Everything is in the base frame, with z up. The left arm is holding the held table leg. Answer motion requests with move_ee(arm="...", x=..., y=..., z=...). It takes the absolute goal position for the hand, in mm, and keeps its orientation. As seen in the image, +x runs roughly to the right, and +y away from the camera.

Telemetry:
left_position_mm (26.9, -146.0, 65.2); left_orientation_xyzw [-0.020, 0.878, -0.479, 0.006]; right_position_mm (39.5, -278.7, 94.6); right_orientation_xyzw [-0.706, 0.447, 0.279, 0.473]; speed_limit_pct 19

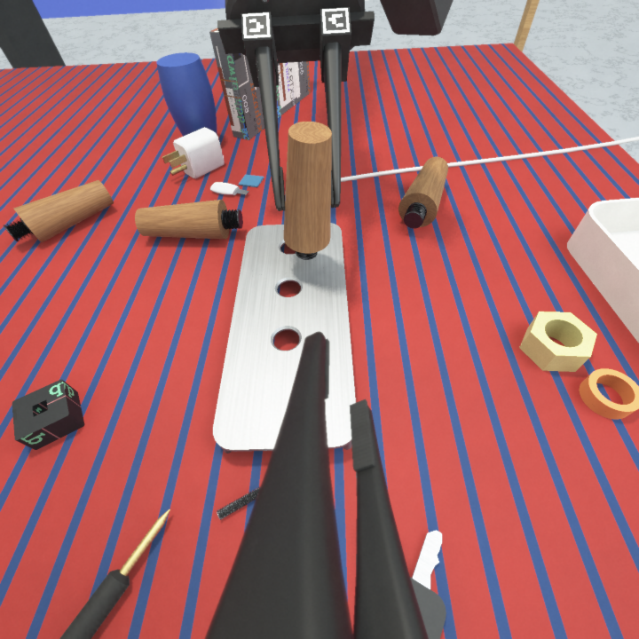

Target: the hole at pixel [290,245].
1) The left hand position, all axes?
(26.9, -146.0, 65.2)

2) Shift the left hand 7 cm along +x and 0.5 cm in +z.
move_ee(arm="left", x=96.9, y=-146.0, z=70.2)

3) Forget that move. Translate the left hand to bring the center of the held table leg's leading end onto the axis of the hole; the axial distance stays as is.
move_ee(arm="left", x=13.9, y=-124.1, z=65.2)

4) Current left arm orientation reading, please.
[-0.020, 0.878, -0.479, 0.006]
